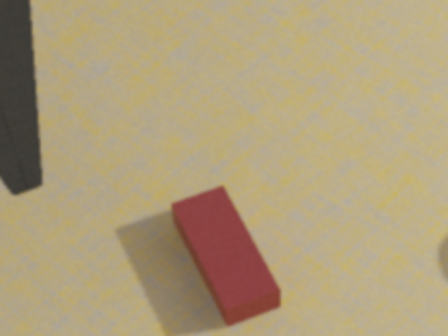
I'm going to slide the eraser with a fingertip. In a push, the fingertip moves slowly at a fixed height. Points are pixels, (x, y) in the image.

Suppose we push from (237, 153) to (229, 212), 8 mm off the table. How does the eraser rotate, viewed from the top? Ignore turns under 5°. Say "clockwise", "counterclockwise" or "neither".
counterclockwise
